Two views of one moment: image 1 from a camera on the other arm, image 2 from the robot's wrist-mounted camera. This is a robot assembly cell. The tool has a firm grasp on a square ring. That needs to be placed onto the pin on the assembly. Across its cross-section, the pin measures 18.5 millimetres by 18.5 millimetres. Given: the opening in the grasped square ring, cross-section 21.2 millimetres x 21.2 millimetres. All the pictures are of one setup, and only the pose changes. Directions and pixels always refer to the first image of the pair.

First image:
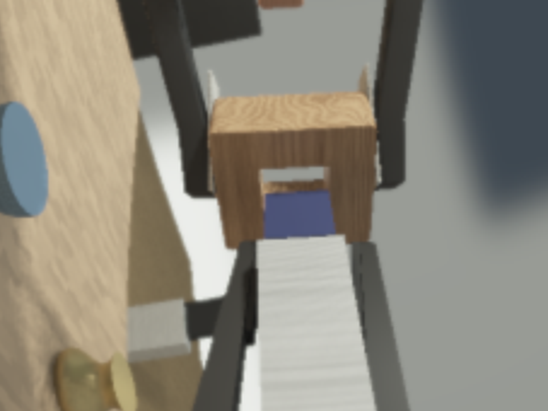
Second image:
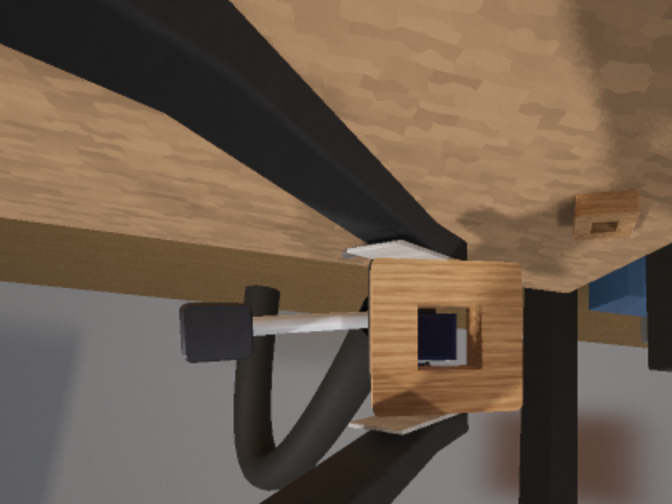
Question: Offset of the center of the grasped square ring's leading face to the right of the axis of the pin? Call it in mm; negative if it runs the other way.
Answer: 0.0
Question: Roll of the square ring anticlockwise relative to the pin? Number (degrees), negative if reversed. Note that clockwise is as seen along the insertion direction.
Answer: 0
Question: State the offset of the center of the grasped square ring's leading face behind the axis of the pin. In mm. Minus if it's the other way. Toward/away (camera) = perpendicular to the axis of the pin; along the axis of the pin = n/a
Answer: 0.0
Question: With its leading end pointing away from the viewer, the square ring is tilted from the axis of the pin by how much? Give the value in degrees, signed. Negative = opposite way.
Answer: 0
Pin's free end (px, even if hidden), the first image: (296,210)

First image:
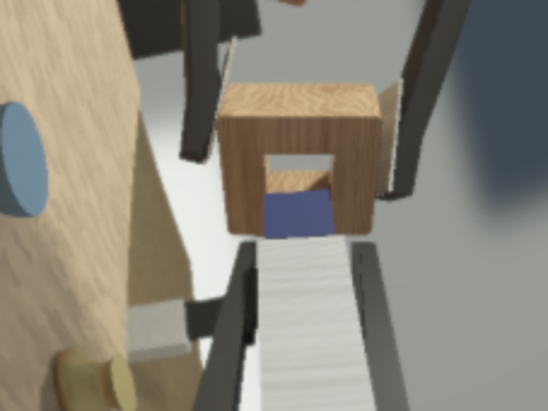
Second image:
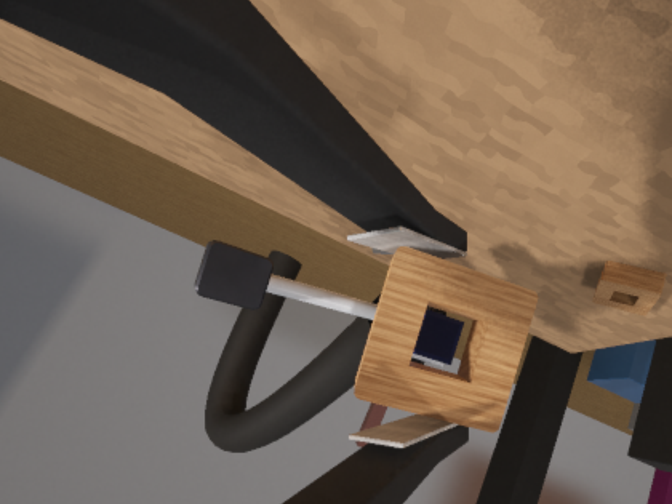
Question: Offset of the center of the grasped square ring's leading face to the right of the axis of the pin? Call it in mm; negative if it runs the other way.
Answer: 1.5
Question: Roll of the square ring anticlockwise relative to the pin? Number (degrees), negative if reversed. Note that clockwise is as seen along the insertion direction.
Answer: 2
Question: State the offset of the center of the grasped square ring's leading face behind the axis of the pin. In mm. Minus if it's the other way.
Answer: -1.5
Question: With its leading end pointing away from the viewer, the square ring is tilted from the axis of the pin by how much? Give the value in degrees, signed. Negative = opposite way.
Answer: -1
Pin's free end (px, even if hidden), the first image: (296,210)

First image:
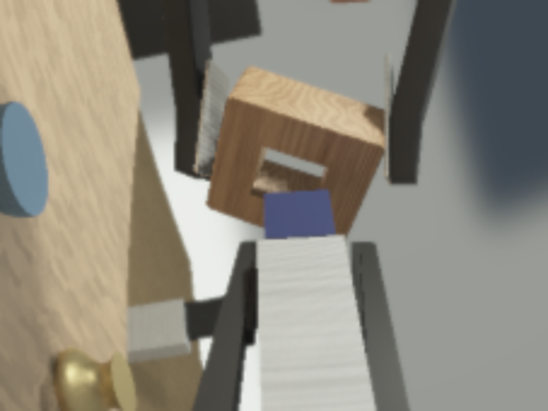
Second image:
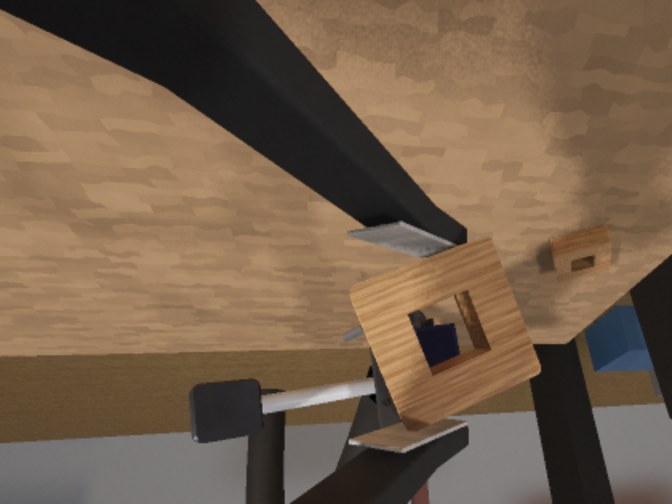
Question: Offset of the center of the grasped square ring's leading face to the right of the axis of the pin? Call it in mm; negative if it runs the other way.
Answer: -2.2
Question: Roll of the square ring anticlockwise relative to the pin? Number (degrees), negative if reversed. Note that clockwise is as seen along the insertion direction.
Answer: 16
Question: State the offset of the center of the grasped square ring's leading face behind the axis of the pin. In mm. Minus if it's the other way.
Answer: -1.2
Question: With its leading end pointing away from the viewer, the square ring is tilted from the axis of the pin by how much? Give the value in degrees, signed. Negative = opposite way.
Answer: 0
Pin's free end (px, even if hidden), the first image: (296,210)

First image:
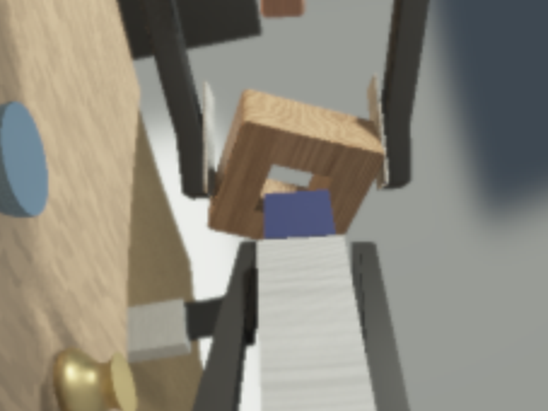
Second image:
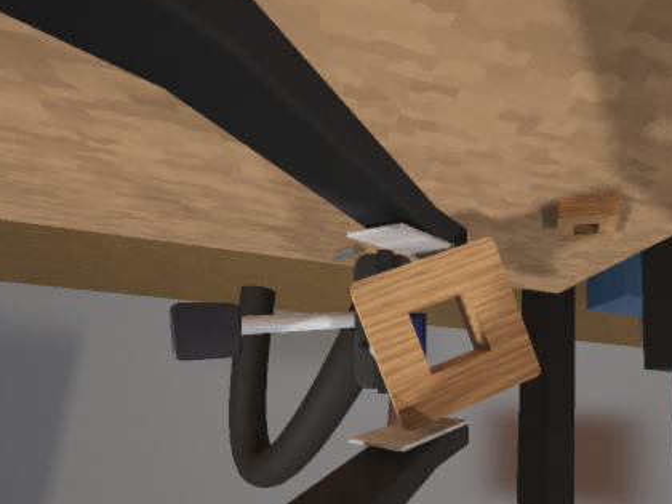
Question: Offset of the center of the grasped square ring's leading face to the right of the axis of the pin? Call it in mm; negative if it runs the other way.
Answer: -0.8
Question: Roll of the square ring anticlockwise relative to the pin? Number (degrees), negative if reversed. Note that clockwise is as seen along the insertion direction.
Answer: 20
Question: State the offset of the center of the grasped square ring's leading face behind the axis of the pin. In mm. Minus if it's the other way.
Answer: 10.2
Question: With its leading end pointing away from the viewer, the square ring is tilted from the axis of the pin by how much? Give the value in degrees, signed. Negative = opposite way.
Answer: 0
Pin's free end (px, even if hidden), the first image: (296,210)
